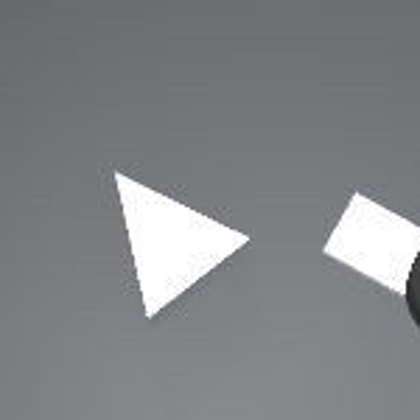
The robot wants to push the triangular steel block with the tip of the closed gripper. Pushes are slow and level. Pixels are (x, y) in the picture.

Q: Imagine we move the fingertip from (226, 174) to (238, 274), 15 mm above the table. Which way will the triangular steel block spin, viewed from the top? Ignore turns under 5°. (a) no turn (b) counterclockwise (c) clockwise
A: c
